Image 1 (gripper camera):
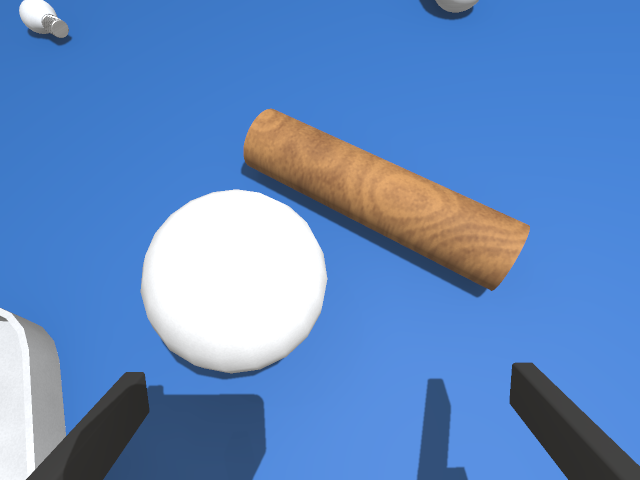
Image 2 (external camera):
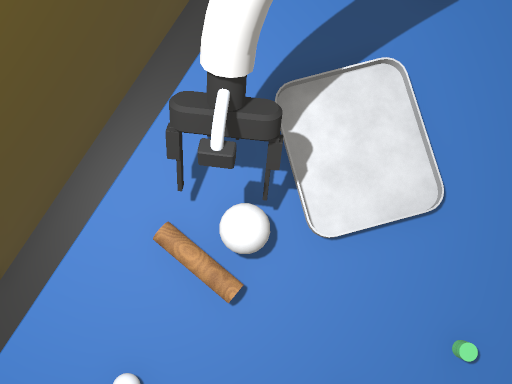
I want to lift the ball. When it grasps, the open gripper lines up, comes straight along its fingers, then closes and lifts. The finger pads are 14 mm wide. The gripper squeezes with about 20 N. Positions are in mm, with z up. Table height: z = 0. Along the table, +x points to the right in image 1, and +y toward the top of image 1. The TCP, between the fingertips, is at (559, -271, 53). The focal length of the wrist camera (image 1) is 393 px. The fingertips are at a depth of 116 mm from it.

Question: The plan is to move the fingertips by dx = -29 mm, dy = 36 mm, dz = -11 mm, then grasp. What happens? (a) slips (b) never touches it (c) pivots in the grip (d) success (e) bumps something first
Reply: d

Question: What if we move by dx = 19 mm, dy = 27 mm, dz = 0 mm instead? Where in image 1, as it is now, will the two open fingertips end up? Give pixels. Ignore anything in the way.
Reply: (221, 304) and (549, 295)

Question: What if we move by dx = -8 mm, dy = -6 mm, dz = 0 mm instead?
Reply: (116, 412) and (486, 404)

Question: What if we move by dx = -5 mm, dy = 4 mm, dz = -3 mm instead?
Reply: (137, 381) and (487, 372)

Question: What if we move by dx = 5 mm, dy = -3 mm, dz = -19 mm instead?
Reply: (182, 411) and (502, 403)

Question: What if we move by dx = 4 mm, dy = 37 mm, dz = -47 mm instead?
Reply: (216, 319) and (457, 312)

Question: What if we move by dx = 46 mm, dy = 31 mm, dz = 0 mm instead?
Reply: (303, 293) and (629, 284)

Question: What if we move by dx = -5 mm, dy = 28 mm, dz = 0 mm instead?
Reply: (151, 303) and (476, 294)

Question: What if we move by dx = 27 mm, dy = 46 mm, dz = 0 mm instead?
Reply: (250, 253) and (557, 244)
